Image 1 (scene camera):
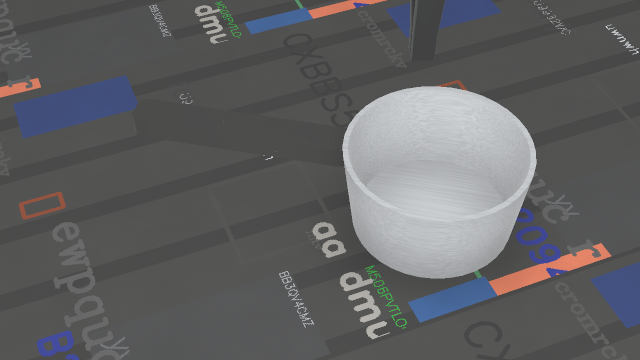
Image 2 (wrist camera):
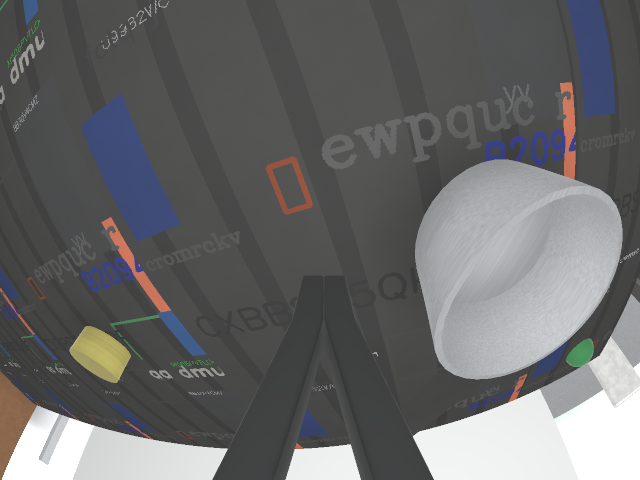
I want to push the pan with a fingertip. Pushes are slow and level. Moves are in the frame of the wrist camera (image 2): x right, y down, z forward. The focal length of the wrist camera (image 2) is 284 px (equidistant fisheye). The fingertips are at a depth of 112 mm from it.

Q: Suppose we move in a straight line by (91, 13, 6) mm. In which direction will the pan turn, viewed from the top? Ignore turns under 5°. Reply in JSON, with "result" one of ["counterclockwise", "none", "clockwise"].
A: {"result": "none"}

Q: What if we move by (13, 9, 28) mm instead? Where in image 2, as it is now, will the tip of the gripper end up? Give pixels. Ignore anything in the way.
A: (349, 298)
